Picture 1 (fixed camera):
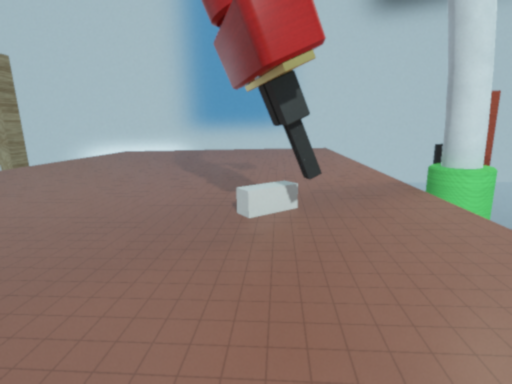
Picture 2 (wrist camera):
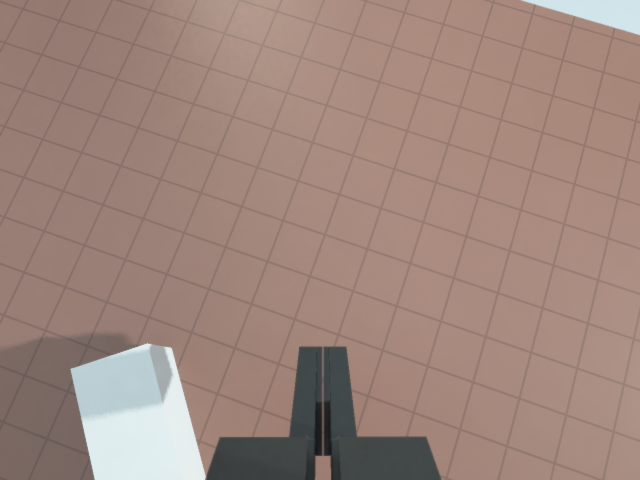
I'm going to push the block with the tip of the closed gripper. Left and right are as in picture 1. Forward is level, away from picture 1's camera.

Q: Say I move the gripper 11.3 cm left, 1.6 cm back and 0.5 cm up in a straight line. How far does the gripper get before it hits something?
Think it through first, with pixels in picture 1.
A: Path of the gripper's tip: (312, 175) to (181, 175)
Height above the table: 4.4 cm to 4.9 cm
Nothing is in the way.
Answer: All the way
